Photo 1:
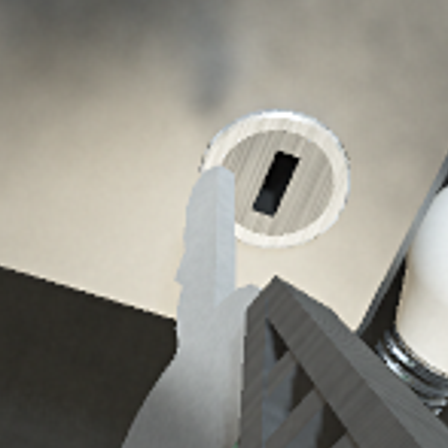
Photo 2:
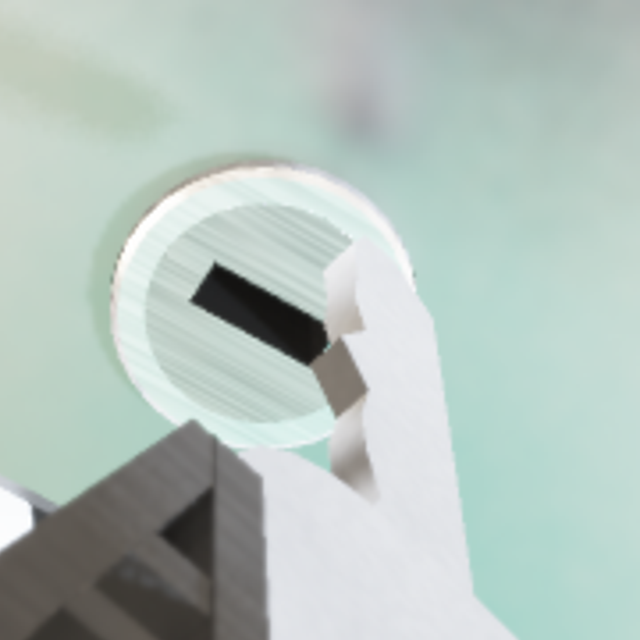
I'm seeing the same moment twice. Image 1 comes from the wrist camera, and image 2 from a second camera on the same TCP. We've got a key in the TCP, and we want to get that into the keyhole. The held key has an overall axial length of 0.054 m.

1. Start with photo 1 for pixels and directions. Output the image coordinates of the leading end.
(207, 183)

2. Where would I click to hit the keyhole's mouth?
(275, 184)

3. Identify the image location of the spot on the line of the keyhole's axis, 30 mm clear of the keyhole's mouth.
(286, 324)

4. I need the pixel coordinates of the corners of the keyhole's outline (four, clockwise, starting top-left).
(277, 149), (300, 158), (274, 217), (250, 209)

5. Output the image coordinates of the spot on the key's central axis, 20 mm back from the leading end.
(203, 277)

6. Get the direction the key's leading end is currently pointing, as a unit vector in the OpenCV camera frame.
[-0.04, -0.60, 0.80]

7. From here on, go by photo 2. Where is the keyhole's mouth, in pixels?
(263, 315)

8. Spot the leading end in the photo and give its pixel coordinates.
(366, 262)

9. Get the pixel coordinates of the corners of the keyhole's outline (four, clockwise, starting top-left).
(214, 261), (338, 329), (311, 369), (188, 301)

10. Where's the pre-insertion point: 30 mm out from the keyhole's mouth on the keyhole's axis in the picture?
(266, 584)

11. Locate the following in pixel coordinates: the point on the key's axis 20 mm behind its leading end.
(383, 435)

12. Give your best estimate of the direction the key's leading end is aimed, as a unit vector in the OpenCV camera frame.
[0.00, -0.50, 0.87]

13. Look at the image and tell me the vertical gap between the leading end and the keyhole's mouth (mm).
8.3

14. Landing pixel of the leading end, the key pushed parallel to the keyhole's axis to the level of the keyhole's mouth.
(360, 202)

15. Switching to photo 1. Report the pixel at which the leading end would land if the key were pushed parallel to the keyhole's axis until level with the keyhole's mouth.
(208, 152)

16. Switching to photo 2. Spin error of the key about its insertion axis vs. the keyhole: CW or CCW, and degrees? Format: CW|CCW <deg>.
CW 13.6

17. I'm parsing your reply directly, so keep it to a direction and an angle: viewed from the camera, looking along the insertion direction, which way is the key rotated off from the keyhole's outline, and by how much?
clockwise 13.6°

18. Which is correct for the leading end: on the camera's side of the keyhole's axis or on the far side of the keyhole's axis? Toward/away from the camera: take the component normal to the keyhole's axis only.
Camera's side

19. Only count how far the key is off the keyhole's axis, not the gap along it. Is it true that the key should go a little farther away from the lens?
Yes
